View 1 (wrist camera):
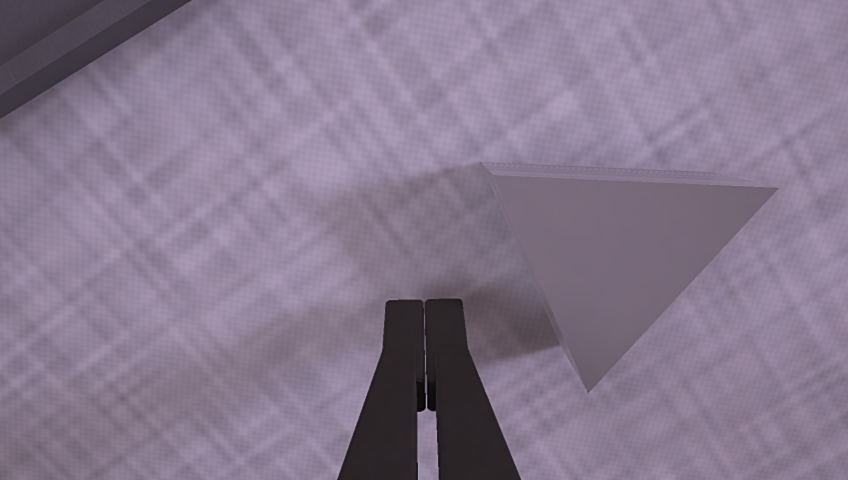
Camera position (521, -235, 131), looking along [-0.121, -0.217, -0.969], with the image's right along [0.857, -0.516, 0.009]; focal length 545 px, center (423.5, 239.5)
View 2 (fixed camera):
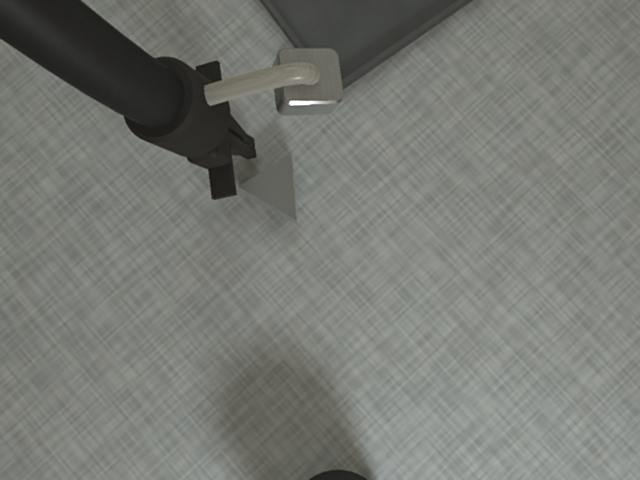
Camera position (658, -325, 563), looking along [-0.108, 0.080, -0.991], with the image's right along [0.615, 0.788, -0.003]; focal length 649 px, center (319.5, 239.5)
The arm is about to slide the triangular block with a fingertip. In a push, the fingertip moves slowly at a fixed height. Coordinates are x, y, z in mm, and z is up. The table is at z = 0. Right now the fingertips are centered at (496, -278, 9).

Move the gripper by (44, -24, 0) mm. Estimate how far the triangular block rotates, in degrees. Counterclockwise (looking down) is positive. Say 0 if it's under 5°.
48

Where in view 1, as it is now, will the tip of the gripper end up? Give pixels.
(635, 305)

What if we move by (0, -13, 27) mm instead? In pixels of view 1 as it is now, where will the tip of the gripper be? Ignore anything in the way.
(459, 418)
